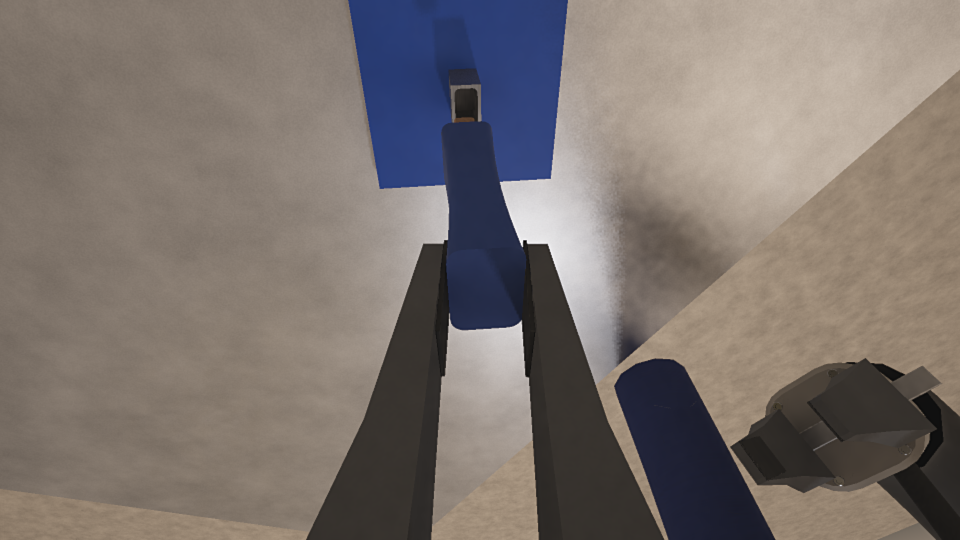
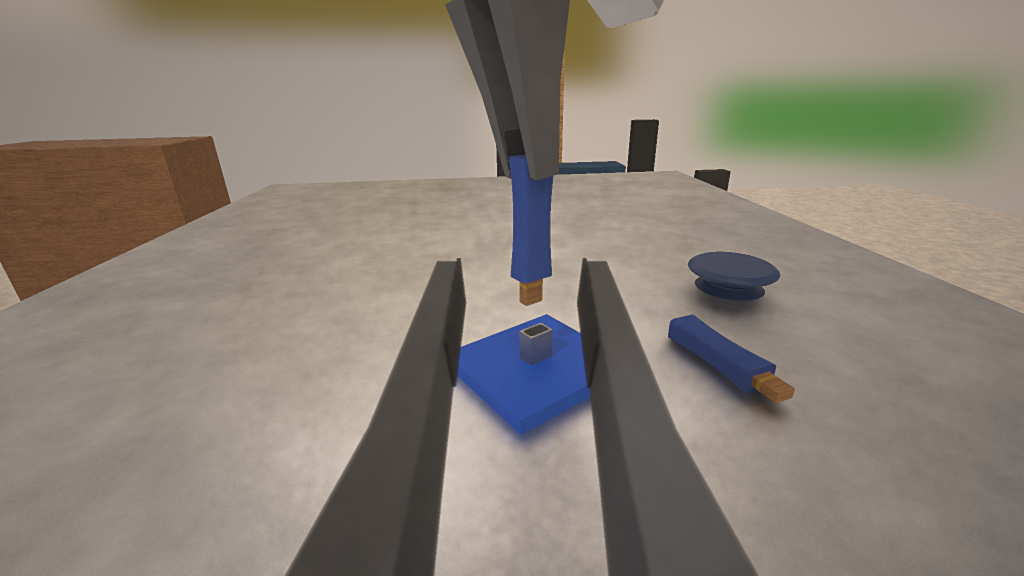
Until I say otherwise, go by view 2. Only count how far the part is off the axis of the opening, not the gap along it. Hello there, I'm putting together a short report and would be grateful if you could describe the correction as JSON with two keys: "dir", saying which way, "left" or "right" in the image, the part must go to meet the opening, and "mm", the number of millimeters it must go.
{"dir": "right", "mm": 3}
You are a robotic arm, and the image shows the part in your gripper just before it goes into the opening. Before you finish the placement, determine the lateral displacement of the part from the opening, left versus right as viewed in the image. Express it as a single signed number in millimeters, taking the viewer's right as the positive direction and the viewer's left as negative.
-3 mm
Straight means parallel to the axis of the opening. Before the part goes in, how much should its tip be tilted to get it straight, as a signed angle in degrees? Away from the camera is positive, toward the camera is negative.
+2°
